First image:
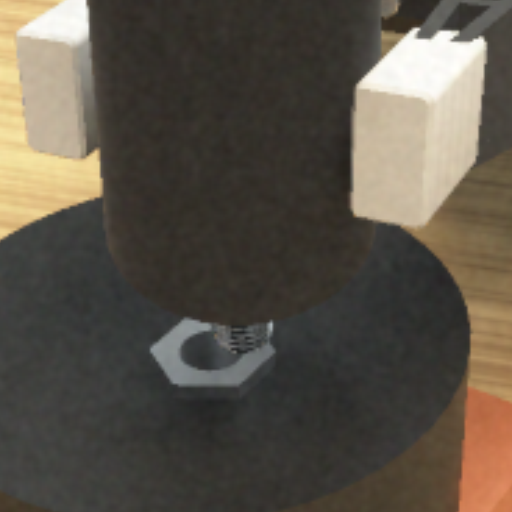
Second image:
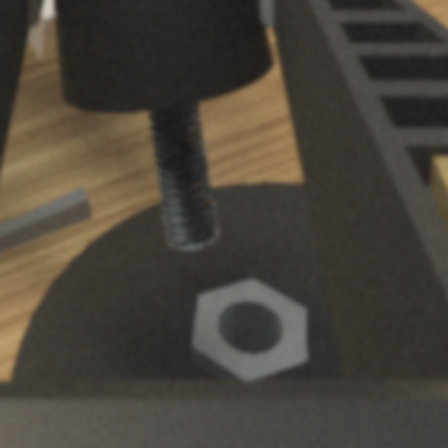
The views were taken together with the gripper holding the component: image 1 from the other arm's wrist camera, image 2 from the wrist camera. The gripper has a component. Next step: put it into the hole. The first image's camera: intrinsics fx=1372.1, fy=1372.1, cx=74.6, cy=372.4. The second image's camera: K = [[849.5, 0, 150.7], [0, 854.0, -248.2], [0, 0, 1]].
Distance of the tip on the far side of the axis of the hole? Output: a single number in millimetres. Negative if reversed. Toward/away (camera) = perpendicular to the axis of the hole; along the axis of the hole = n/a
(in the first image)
-8.4

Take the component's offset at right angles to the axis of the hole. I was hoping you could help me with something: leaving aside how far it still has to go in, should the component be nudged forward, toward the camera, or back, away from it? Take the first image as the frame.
back

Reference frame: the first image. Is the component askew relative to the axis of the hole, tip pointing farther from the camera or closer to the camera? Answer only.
Farther
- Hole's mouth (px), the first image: (211, 350)
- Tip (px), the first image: (242, 330)
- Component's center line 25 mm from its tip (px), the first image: (238, 205)
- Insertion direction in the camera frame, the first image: [0.13, 0.77, 0.62]
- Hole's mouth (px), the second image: (250, 326)
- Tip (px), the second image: (193, 238)
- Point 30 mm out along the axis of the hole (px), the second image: (254, 128)
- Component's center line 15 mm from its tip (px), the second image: (176, 131)
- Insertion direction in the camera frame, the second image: [0.00, 0.99, 0.15]
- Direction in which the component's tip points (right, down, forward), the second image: [0.15, 0.98, -0.10]
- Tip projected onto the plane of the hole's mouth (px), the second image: (192, 297)
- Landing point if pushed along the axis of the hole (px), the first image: (246, 385)
